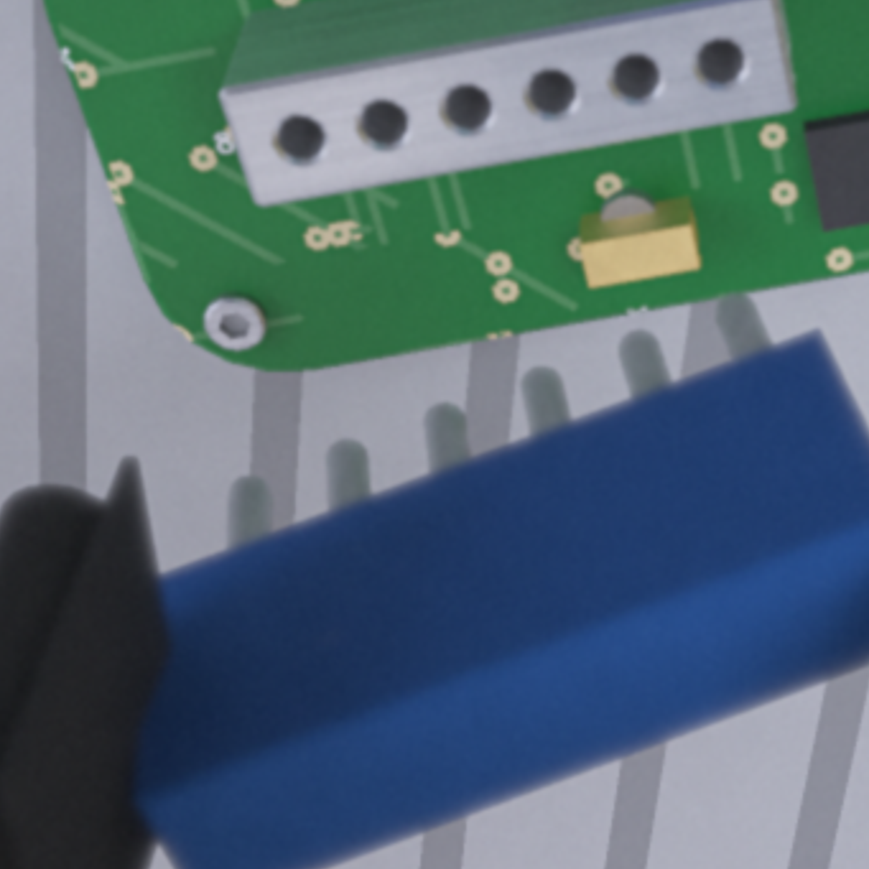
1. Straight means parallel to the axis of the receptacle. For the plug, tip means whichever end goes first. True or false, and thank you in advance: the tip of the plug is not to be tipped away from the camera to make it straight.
True
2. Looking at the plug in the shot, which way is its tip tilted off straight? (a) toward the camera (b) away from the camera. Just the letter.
b
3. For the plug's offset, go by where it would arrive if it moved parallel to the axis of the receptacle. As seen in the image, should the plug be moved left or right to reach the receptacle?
Left
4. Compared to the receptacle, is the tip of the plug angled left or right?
Left.
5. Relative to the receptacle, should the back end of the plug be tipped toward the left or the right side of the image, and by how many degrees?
Toward the left side, 7 degrees
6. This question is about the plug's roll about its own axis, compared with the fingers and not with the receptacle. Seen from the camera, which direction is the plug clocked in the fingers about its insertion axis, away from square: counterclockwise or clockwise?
counterclockwise
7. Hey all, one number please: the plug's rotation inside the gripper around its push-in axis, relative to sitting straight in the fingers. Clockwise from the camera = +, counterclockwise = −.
-18°
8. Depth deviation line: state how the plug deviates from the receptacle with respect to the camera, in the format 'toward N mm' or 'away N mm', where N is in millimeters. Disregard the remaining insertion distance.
away 2.0 mm
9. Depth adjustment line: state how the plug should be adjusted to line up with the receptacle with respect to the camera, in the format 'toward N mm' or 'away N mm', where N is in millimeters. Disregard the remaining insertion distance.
toward 2.0 mm
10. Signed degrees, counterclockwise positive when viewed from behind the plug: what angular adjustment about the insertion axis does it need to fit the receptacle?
-7
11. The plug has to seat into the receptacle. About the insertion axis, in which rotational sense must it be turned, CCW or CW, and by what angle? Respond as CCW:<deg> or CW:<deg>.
CW:7
